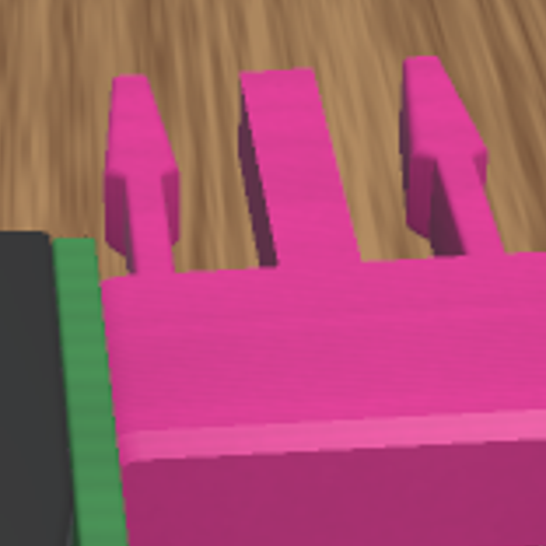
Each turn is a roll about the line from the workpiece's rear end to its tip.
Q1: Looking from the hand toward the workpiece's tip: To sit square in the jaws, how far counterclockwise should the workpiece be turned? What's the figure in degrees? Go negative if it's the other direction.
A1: -4.8
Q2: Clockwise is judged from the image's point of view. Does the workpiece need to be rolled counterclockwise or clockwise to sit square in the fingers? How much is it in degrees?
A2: Clockwise, 4.8°
